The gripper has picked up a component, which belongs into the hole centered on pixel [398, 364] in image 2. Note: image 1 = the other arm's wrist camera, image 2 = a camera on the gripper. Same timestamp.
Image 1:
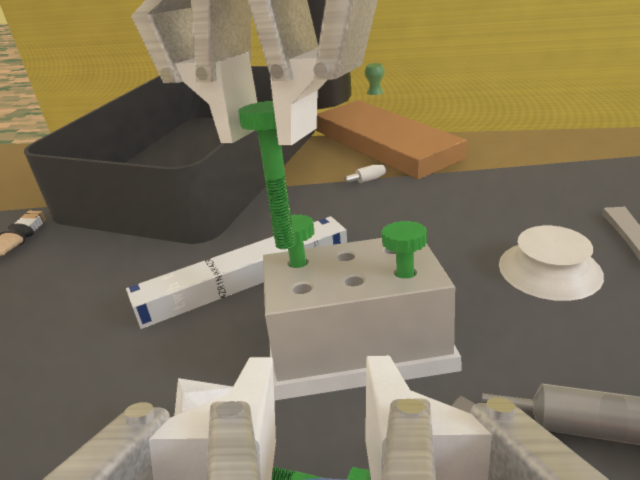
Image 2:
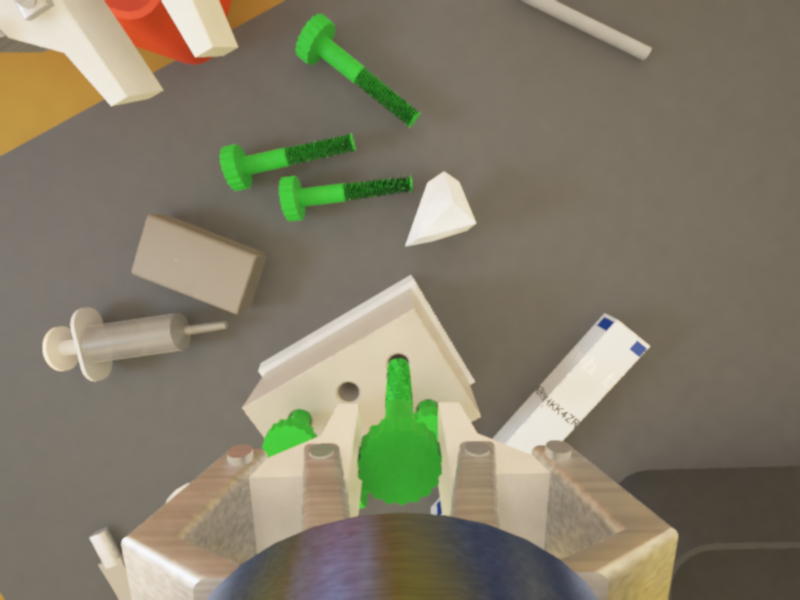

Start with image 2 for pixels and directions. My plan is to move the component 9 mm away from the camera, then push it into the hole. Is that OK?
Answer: Yes. It's already straight, so go ahead.
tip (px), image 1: [285, 245]
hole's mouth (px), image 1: [302, 287]
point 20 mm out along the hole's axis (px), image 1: [296, 247]
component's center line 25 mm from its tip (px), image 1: [276, 187]
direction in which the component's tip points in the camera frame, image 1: [0.10, 0.89, 0.45]
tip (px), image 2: [398, 368]
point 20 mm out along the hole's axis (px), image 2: [398, 386]
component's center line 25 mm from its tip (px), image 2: [399, 403]
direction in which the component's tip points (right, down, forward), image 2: [-0.01, -0.25, 0.97]
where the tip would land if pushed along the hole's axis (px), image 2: [398, 342]
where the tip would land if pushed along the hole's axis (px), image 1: [292, 298]
